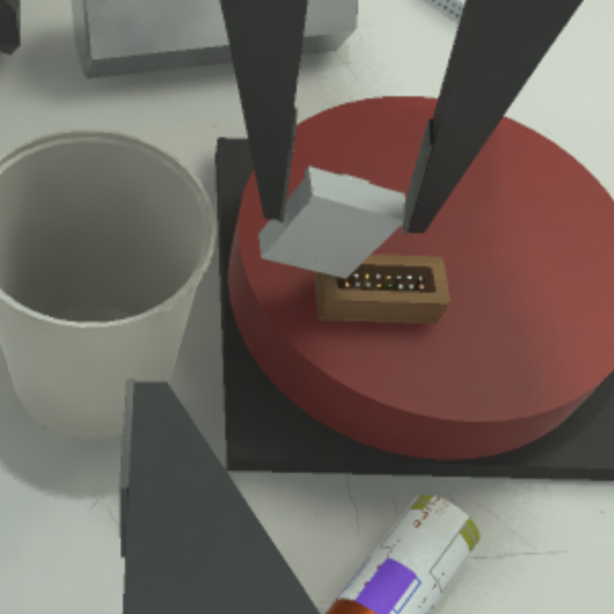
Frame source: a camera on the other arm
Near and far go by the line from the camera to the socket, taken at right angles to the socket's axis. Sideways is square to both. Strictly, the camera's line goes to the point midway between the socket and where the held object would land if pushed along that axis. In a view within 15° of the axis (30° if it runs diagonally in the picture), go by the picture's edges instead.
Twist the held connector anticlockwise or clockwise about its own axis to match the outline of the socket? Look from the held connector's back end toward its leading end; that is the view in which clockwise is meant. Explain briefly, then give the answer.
Across its leading end, its midline runs from [259, 245] to [344, 266]
Matched to the socket, that would run from [259, 243] to [345, 268]
So it's rolled about 3° anticlockwise
Answer: Clockwise
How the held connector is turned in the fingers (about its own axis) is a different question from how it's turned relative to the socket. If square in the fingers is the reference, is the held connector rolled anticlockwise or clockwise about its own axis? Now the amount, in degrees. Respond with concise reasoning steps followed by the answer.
Across its leading end, its midline runs from [259, 245] to [344, 266]
Square in the fingers, that would run from [259, 237] to [345, 274]
So it's rolled about 12° anticlockwise
Answer: Anticlockwise, 12 deg
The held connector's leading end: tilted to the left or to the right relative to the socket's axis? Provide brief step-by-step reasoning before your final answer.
Leading end at [303, 256]
20 mm back along its center line: [344, 211]
If it were straight, that would be at [318, 206]
The difference has a component of 25.6 px to the right
At about 3.98 px/mm, that's 25.6 / 3.98 = 6.4 mm
Its back end leans asin(6.4 / 20) = 19° that way, so its leading end points to the left
Answer: Left
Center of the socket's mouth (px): [385, 277]
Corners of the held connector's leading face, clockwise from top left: [258, 232], [342, 254], [346, 279], [260, 258]
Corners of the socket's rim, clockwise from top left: [334, 263], [432, 266], [436, 292], [337, 289]
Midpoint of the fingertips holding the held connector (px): [343, 216]
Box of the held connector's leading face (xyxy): [258, 232, 346, 279]
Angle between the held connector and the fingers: 25 deg
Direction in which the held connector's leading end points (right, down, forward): [-0.39, 0.41, 0.82]
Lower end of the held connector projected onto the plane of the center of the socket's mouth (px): [299, 268]
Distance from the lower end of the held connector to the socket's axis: 24.0 mm
